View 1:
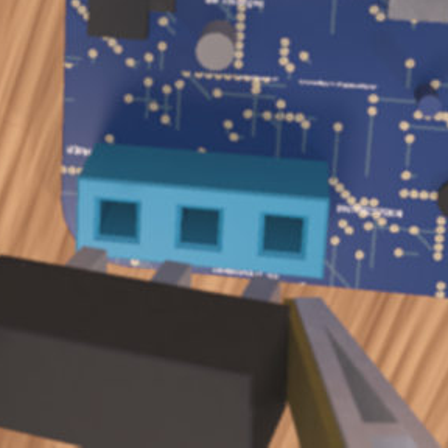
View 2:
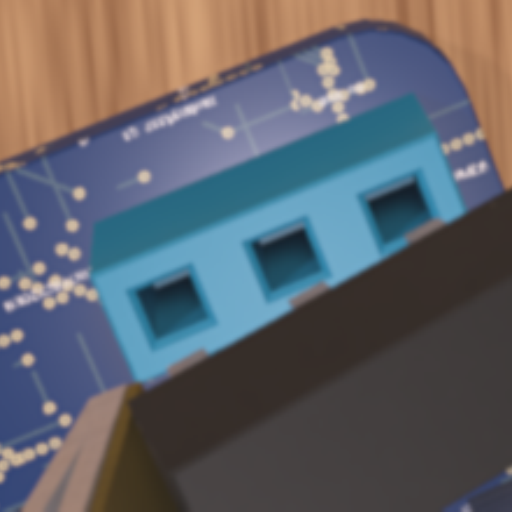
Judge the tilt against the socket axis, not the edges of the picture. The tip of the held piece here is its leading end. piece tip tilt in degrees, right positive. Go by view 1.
12.2

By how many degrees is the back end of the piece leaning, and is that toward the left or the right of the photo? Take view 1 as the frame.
12.2°, toward the left.

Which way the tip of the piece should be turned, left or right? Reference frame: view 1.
It should be turned to the left.

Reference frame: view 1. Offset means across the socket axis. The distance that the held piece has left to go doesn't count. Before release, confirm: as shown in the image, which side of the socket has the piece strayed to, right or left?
Left

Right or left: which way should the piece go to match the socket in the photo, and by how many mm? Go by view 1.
Right, 1.3 mm

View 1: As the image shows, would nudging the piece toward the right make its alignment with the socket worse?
No

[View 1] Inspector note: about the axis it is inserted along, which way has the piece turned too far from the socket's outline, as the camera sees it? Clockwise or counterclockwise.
counterclockwise

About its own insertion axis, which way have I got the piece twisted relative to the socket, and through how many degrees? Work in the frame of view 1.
Counterclockwise, through 1.9 degrees.

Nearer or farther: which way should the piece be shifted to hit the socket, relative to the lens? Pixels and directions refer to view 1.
Nearer

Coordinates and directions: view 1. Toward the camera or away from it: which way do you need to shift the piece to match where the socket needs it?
Toward

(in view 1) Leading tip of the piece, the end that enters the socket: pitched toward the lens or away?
Toward the lens

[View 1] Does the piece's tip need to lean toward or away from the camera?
It needs to lean away from the camera.
